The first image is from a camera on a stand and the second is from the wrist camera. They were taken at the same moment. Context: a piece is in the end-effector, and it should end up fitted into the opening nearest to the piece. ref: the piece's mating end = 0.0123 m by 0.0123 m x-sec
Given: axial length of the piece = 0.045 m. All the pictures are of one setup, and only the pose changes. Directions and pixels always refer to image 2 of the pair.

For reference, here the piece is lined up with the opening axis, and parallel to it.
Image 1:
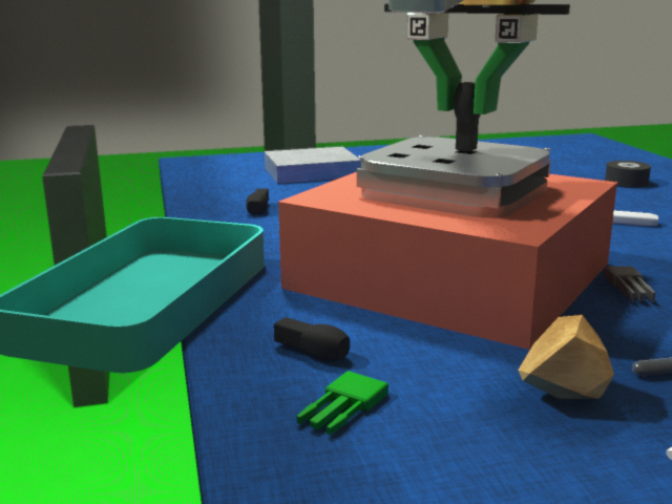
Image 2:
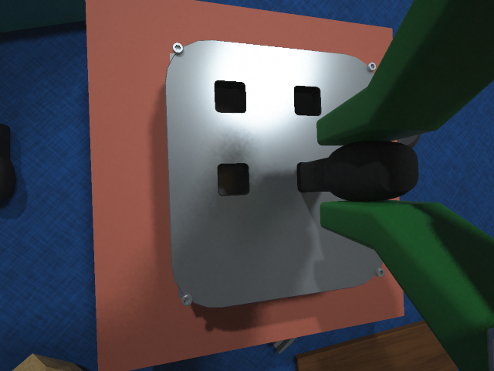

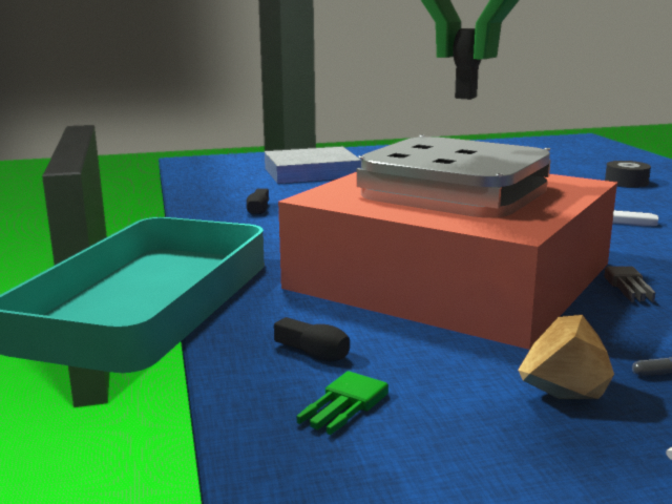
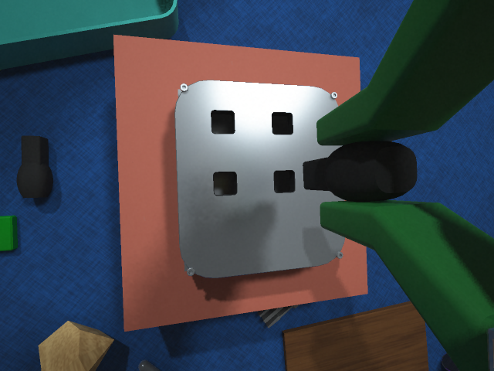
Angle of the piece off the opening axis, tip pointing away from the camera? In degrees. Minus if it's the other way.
+2

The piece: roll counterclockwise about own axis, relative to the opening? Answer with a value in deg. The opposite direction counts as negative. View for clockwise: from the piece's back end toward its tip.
+1
